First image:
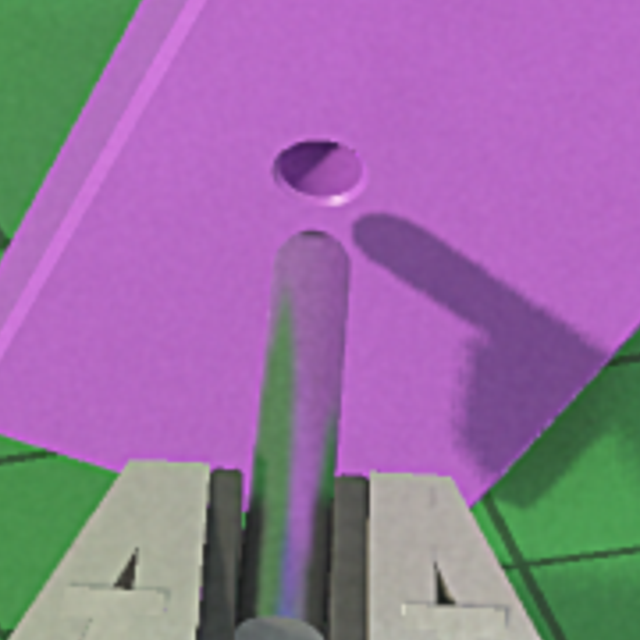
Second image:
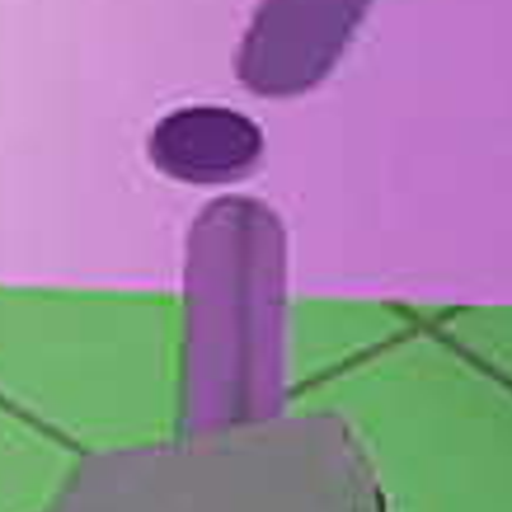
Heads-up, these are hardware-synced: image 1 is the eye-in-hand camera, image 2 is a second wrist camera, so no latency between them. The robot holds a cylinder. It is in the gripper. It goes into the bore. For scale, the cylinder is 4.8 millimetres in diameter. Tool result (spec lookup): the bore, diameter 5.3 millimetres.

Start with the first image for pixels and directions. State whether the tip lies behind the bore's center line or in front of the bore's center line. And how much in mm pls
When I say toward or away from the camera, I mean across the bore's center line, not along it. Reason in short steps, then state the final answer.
The first image: tip at (314, 239), bore at (320, 173)
The second image: tip at (238, 205), bore at (208, 146)
Let g be the gap along the axis, d the offset away from the first image's camera, and s the offset to the right in the first image
s ≈ 0.0 mm
In the first image it looks 4.1 mm out along the axis: 0.74 g + 0.68 d = 4.1
In the second image it looks 2.7 mm out along the axis: 0.77 g - 0.24 d - 0.59 s = 2.7
Solving: g = 4.0 mm, d = 1.7 mm
Answer: 1.7 mm behind
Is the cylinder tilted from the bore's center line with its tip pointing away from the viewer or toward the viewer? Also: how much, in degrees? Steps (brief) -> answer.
If it were straight, the cylinder would be seen about 49° from end-on
It's seen about 49° from end-on
Its rear end leans 49 - 49 = 0°
Answer: 0°
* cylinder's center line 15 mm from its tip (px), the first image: (296, 439)
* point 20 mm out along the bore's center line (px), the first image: (297, 436)
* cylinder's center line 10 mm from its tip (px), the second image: (230, 380)
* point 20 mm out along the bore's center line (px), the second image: (188, 501)
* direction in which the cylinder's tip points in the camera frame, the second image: [0.04, -0.70, 0.72]
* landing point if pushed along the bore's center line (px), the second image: (240, 140)
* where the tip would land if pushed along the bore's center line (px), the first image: (318, 191)
